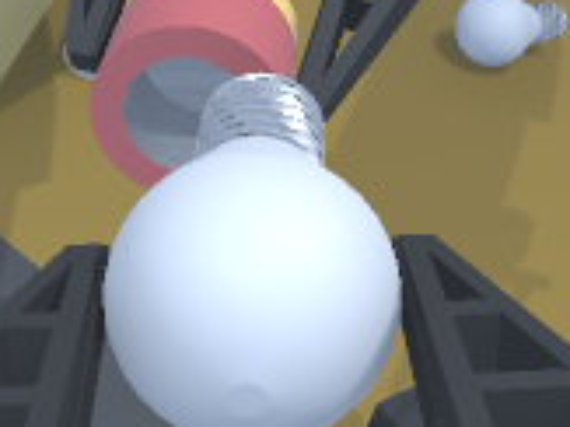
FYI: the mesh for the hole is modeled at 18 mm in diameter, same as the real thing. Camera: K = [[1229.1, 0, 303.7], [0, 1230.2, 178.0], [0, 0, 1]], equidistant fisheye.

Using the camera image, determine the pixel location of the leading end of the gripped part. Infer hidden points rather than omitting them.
(261, 124)
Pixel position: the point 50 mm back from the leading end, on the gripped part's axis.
(247, 380)
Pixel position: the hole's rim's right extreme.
(253, 130)
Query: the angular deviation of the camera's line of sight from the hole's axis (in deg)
32°
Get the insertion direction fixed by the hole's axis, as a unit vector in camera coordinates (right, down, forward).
[0.05, -0.55, 0.83]
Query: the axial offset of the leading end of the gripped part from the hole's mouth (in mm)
0.6 mm
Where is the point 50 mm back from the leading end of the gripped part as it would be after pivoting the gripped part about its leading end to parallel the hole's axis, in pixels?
(221, 378)
